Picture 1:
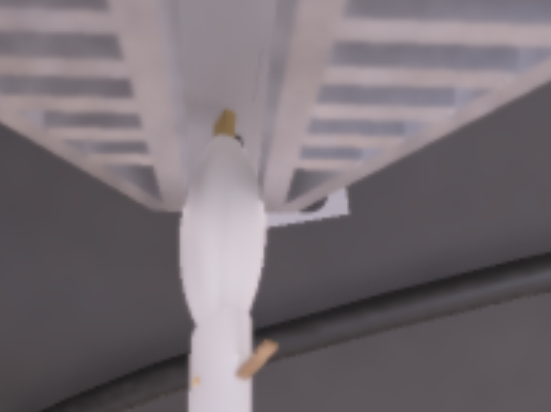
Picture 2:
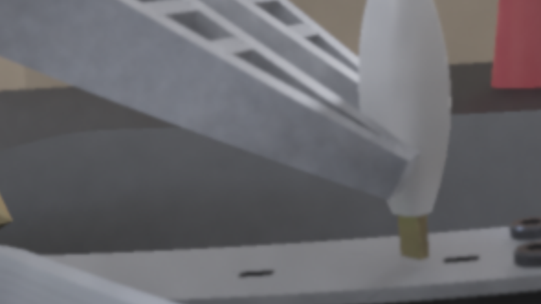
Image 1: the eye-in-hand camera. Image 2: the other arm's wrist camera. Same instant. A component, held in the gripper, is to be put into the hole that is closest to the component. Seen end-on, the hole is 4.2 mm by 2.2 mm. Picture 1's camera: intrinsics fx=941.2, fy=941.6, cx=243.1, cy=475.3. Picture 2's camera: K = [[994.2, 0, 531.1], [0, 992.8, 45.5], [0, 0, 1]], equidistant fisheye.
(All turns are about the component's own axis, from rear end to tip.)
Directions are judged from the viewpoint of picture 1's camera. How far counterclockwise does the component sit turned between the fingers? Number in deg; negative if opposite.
-27.5
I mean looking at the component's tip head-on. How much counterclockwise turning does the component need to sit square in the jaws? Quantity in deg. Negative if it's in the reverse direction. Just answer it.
-27.5
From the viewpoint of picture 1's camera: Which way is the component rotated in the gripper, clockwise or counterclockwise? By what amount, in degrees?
clockwise, 27.5°
